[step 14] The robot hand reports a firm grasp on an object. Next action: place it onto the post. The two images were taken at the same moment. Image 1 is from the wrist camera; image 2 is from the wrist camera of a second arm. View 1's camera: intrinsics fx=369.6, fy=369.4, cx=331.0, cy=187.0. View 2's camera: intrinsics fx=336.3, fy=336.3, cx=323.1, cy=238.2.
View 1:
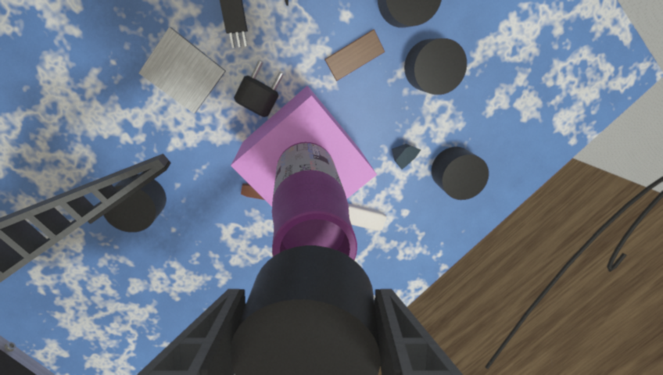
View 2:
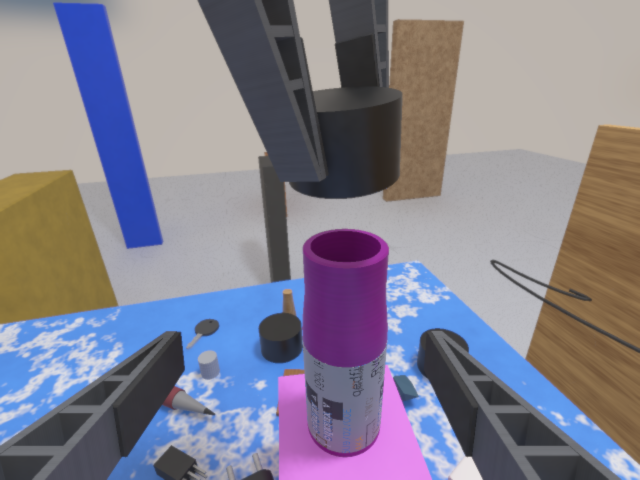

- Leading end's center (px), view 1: [313, 297]
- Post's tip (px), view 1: [315, 251]
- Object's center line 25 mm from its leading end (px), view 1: [306, 349]
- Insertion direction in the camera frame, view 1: [-0.10, -0.35, 0.93]
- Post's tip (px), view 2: [345, 245]
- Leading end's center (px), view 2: [343, 175]
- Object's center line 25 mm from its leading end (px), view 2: [339, 110]
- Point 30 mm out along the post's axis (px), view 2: [346, 179]
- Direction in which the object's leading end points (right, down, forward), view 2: [0.09, 0.84, 0.53]
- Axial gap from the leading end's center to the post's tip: 33 mm
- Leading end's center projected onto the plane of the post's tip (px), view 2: [343, 247]
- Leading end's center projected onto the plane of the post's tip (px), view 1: [309, 251]
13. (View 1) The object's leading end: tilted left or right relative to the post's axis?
Right
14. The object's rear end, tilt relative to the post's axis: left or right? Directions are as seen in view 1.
Left
